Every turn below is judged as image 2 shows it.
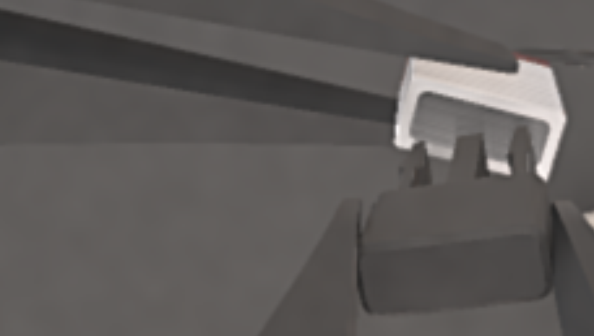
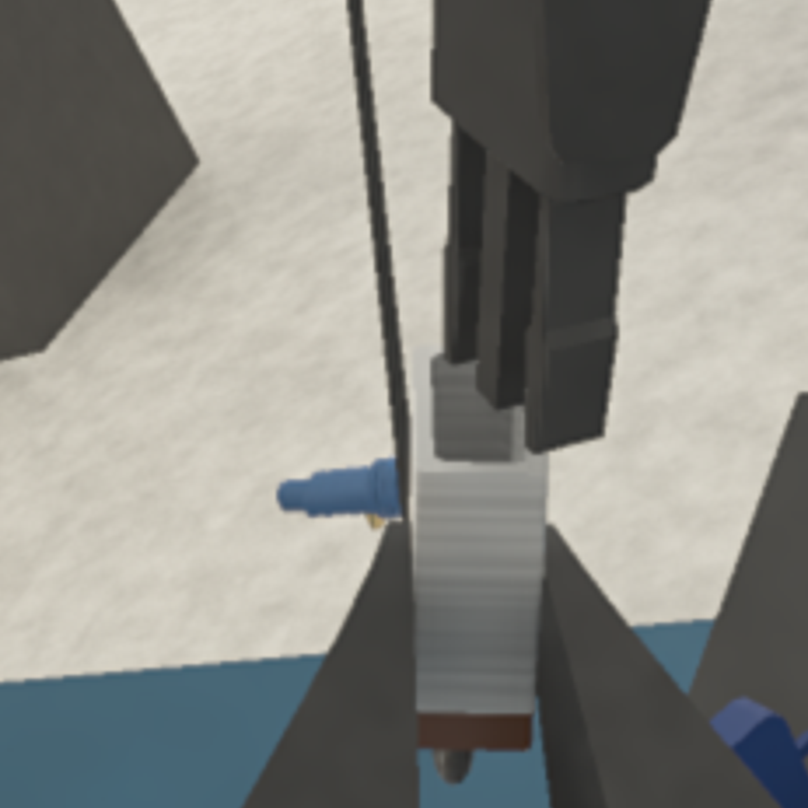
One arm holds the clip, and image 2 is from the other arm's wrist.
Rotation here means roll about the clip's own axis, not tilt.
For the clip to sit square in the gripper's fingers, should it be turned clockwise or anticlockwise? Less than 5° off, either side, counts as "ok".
Clockwise
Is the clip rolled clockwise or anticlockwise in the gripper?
Anticlockwise
